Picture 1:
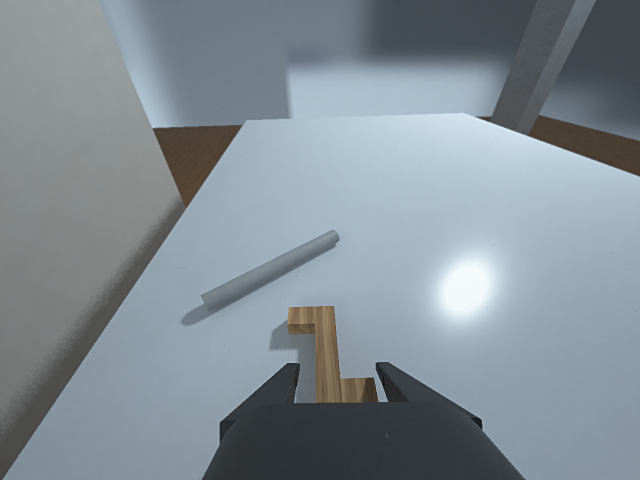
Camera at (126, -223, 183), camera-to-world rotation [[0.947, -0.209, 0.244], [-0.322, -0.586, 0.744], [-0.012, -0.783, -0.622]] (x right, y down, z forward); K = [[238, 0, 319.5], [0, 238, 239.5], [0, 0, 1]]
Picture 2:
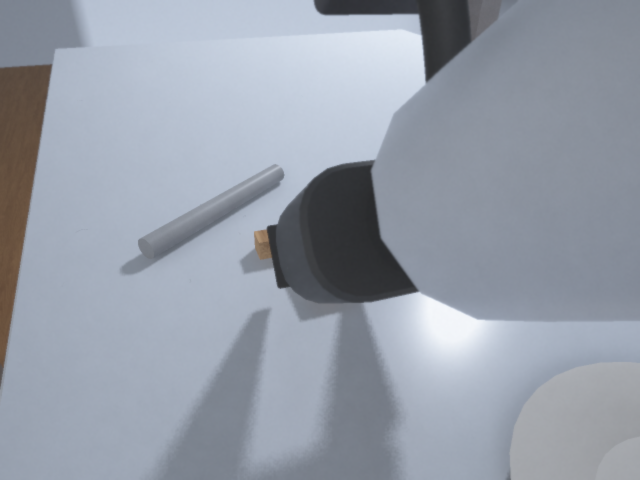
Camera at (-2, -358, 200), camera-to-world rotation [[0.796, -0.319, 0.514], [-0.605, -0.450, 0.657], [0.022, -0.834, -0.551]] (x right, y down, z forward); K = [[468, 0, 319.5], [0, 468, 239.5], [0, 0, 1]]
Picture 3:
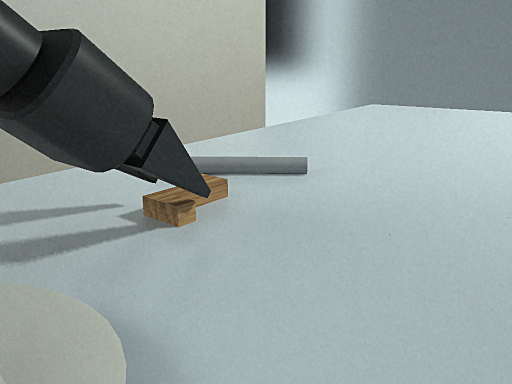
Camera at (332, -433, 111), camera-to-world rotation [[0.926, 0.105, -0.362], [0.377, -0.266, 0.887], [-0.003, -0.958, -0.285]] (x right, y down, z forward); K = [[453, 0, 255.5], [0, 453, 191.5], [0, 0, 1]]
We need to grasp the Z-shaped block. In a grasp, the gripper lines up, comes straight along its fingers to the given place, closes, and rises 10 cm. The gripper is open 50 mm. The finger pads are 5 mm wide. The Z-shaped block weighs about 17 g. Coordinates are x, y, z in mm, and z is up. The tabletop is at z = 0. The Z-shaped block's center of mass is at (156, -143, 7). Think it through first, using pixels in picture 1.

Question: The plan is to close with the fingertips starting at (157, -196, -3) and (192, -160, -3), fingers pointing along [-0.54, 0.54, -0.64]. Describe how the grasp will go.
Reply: Open fingertips: (356, 443) and (378, 366)
Their height above the table: -3 mm
Way in: a finger hits the table at (368, 450).
Answer: A finger hits the table on the way in.
